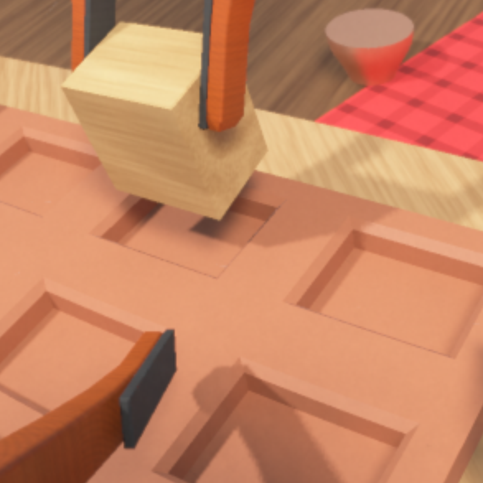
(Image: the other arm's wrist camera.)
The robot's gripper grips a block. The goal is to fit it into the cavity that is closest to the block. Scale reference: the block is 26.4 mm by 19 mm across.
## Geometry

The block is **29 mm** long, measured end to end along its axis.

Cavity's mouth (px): (186, 216)
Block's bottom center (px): (191, 170)
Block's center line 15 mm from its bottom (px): (167, 117)
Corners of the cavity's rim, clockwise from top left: (98, 231), (163, 169), (276, 201), (214, 271)
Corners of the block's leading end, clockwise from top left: (166, 127), (268, 151), (220, 221), (116, 190)
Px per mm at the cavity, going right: 4.7
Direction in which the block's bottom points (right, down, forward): [0.18, 0.61, 0.77]
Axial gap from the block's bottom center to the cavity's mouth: 12.0 mm
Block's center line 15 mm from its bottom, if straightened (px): (177, 108)
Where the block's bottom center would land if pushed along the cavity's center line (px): (201, 216)
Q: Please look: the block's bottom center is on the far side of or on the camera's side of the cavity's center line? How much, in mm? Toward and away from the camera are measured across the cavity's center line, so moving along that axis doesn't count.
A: 1.4 mm to the camera's side
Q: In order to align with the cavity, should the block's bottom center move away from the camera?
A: Yes
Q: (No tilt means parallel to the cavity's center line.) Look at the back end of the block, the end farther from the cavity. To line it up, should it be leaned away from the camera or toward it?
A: Away
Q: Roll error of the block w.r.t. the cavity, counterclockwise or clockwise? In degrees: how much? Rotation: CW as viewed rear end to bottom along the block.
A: 0.0 deg
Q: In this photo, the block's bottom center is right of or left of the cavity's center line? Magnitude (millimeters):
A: 3.1 mm right
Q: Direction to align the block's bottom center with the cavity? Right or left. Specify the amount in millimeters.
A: 3.1 mm left
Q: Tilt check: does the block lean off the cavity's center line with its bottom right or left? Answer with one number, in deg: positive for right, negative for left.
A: 8.5
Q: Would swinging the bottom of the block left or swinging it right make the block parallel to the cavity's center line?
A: Left
